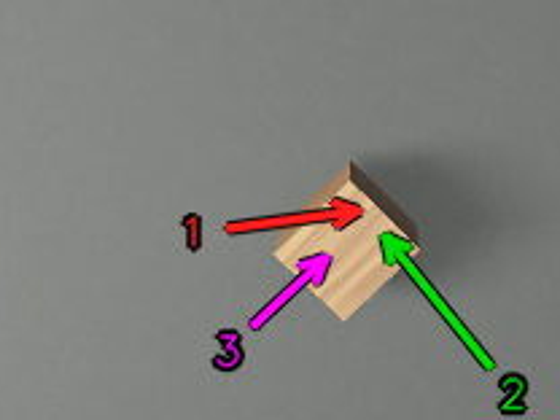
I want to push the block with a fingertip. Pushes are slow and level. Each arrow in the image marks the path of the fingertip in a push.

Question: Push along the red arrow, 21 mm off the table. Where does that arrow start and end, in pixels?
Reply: From [229, 228] to [357, 210]

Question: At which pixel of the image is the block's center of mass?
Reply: [347, 238]

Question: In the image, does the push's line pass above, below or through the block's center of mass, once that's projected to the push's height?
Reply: Above it

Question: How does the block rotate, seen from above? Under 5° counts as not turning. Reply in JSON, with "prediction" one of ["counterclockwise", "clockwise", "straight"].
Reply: {"prediction": "clockwise"}
